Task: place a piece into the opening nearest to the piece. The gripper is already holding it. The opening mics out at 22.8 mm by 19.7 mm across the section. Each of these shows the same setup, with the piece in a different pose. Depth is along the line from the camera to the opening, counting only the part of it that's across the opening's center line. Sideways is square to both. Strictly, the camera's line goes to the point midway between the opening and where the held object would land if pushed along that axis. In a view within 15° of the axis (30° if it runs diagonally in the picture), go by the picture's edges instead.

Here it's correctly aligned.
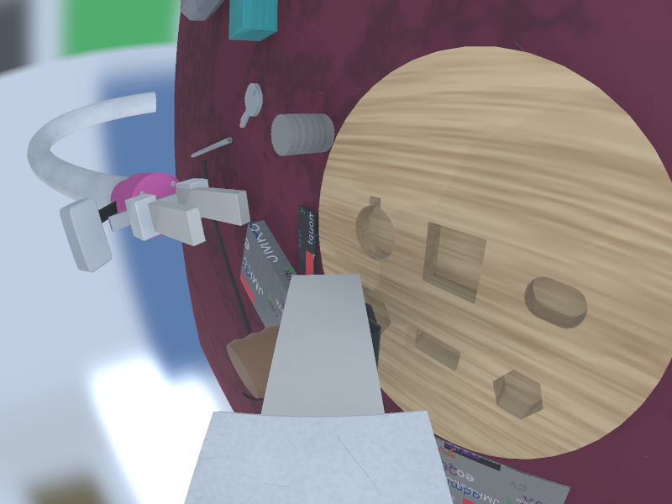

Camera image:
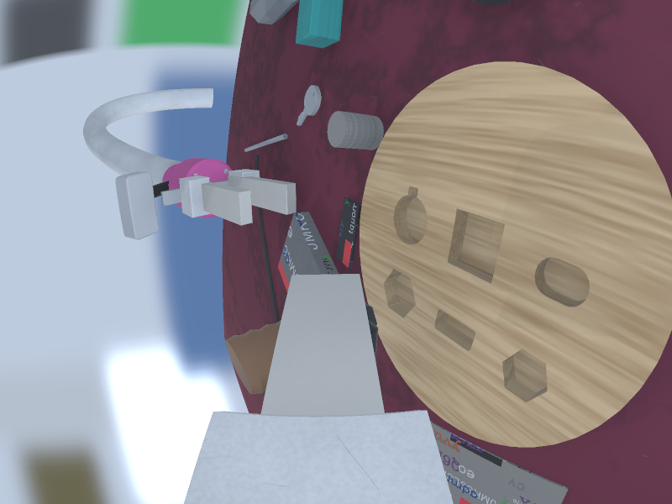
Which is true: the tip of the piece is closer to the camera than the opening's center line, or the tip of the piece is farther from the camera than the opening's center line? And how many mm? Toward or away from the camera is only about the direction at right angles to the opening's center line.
2.3 mm closer
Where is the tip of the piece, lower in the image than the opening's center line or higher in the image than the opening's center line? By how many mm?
5.7 mm lower
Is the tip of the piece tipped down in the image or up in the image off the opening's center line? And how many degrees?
7° up

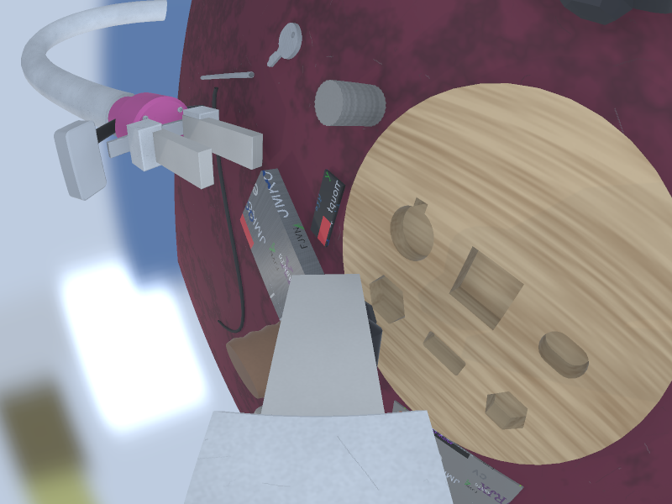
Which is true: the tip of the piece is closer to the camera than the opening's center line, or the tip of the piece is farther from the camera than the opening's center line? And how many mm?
1.6 mm farther
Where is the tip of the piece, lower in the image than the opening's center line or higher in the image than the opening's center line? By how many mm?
1.1 mm lower
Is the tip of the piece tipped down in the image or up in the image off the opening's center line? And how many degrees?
0°

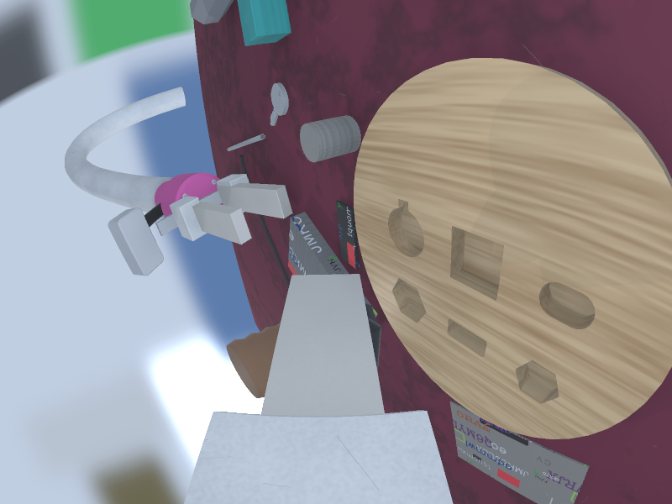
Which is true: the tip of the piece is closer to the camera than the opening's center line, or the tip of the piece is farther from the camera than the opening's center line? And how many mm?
3.6 mm closer
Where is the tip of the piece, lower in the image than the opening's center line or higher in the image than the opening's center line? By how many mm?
4.5 mm higher
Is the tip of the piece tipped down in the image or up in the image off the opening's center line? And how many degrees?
2° down

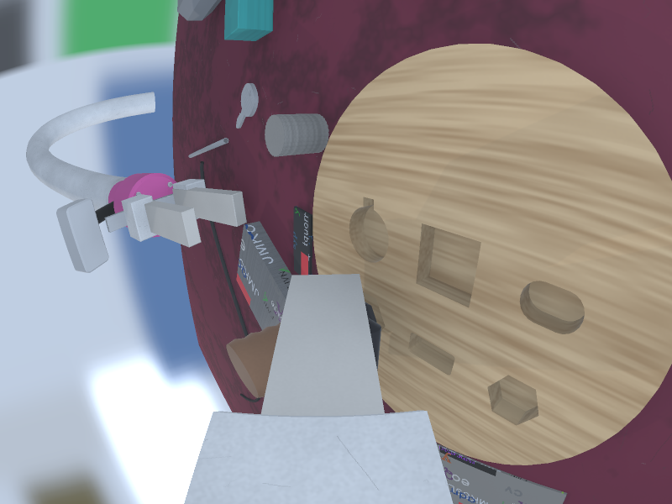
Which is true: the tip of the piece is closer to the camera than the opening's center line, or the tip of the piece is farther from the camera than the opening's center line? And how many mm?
0.1 mm closer
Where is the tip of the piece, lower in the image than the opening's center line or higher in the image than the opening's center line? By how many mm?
0.1 mm lower
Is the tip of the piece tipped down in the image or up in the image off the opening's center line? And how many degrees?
0°
